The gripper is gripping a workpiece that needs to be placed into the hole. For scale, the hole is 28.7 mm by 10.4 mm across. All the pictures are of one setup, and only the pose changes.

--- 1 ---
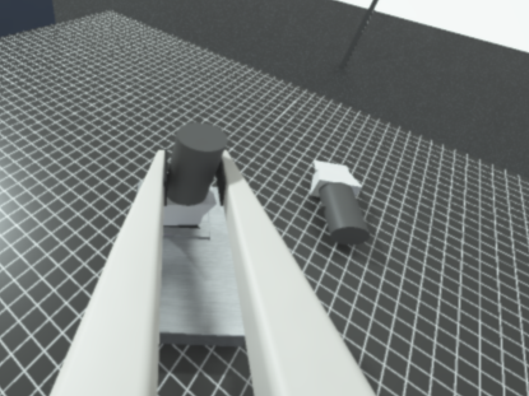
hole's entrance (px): [176, 220]

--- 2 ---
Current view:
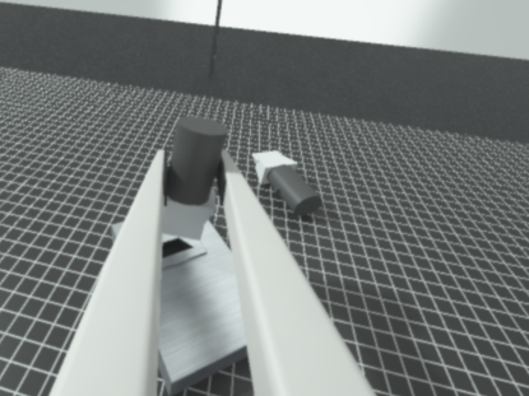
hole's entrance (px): [168, 248]

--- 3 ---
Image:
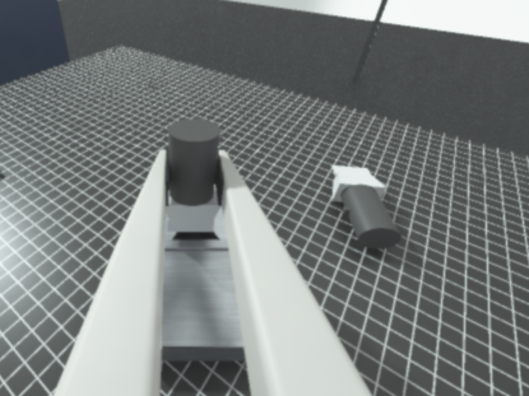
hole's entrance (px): [195, 233]

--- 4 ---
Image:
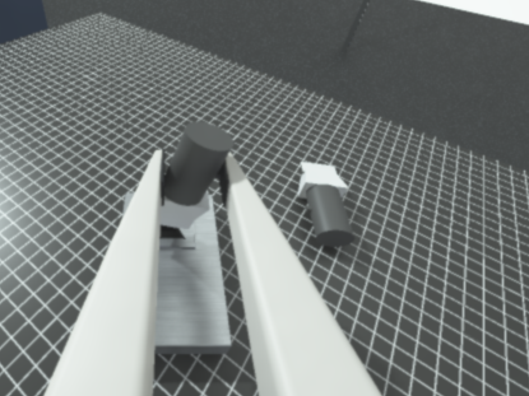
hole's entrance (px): [162, 231]

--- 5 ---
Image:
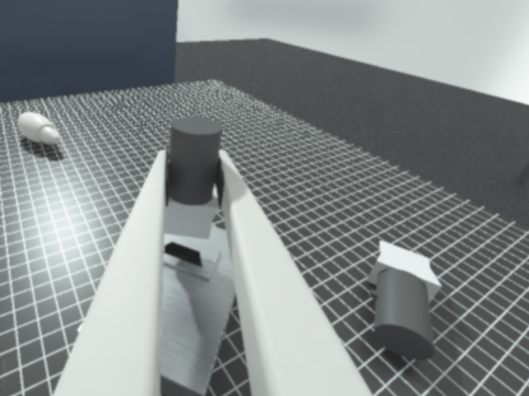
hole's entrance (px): [182, 252]
